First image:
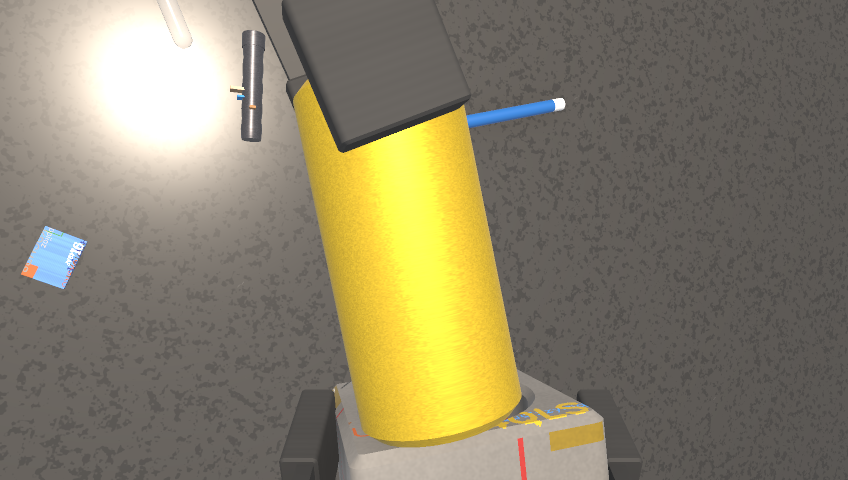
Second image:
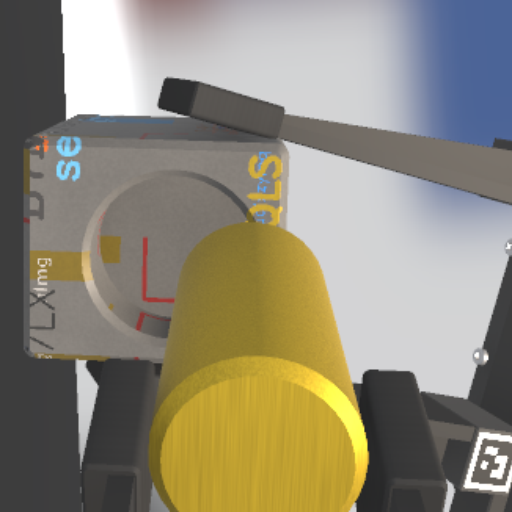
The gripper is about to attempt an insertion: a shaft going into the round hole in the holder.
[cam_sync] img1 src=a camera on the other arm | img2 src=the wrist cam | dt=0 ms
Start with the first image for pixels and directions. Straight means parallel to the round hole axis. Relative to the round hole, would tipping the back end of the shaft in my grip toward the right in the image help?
Yes
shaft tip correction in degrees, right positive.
-6
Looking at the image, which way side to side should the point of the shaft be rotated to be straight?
Left
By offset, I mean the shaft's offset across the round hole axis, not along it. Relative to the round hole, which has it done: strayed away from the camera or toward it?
toward
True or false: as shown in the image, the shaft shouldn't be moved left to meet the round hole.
True
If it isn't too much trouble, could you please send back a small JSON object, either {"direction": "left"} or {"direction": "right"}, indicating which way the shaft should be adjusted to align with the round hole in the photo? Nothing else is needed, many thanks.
{"direction": "right"}
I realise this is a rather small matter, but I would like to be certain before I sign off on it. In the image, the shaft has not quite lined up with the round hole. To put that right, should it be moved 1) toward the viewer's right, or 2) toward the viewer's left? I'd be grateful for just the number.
1
